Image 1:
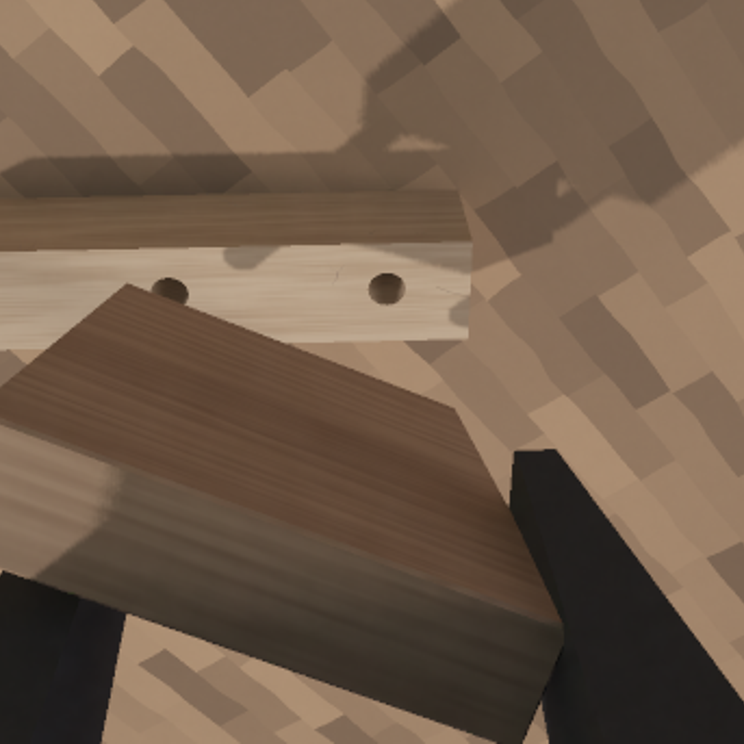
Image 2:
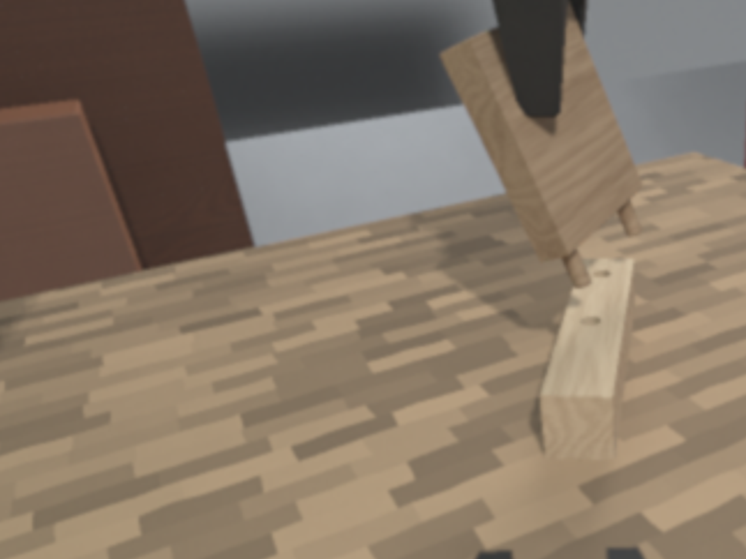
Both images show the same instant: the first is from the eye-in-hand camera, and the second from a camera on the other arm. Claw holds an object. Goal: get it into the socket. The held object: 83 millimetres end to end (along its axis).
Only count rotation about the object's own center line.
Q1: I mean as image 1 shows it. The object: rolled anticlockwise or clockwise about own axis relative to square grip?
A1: Clockwise
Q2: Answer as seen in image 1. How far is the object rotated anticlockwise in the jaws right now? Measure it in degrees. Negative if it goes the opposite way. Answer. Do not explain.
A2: -23
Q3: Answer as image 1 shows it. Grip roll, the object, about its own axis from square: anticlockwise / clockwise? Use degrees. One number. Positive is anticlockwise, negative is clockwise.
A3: -23
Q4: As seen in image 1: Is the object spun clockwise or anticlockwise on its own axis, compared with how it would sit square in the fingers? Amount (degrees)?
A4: Clockwise, 23 deg
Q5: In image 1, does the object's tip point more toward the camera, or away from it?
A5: Away
